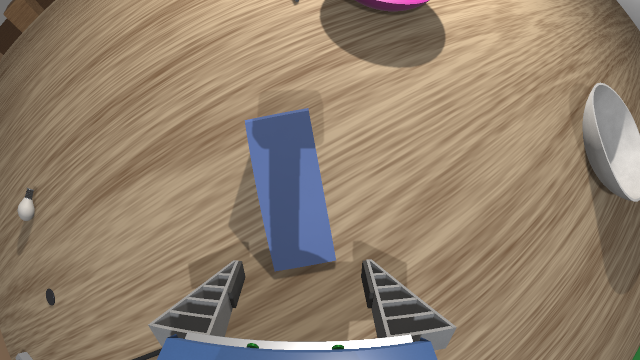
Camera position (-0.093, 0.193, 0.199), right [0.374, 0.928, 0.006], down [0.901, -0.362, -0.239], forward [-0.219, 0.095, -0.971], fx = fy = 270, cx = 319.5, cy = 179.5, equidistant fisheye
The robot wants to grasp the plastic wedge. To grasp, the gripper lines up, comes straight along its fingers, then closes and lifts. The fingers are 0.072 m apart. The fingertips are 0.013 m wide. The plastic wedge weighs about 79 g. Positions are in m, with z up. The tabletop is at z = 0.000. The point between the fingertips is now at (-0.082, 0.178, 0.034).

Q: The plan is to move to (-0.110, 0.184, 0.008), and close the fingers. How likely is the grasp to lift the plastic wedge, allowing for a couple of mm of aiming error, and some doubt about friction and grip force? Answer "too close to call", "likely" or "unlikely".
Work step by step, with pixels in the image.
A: Open fingertips: (248, 226) and (348, 225)
Their height above the table: 0.008 m
Way in: clear.
The fingers overlap it by 0.007 m from their tips.
Width at the pads: 0.047 m
Once gripped, the pads press on it about 10° from head-on.
Weight: about 79 g
Center of mass: (287, 174)
The pads can hold that.
Answer: likely
